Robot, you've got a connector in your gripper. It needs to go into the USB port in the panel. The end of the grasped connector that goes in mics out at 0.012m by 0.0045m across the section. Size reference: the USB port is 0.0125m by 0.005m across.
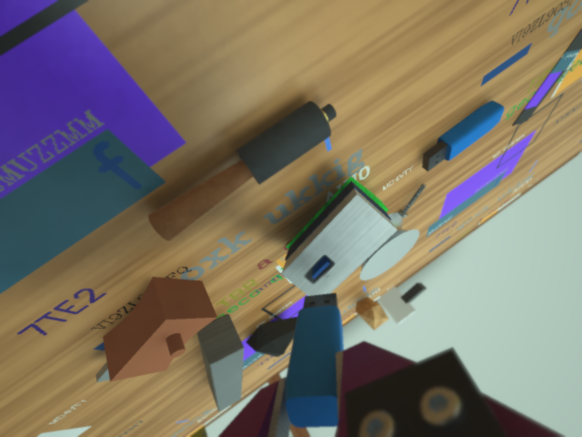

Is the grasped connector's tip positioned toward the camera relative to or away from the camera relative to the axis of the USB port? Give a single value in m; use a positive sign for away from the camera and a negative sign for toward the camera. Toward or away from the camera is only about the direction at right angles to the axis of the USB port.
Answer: 0.007
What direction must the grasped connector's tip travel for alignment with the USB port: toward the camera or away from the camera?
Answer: toward
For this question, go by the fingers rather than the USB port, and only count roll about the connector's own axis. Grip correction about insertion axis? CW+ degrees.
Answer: -22°
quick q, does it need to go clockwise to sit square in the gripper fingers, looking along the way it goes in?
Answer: no
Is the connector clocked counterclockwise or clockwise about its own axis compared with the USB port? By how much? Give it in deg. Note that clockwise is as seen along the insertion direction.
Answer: clockwise, 38°
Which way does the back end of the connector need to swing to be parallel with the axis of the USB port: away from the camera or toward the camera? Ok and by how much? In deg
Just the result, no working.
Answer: 0°
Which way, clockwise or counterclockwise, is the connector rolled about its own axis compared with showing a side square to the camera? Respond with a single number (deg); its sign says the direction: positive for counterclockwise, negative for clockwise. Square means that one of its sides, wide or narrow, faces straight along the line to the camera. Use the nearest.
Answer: 13
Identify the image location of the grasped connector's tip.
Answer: (321, 299)
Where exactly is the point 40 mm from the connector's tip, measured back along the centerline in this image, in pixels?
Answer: (315, 387)
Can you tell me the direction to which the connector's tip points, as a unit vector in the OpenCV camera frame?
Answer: [0.13, -0.28, 0.95]
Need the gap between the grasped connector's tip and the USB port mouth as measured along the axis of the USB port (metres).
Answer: 0.011 m
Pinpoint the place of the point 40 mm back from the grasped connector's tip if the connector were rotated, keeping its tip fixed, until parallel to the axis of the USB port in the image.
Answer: (317, 387)
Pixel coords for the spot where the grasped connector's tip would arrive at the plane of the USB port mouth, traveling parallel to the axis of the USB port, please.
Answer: (322, 285)
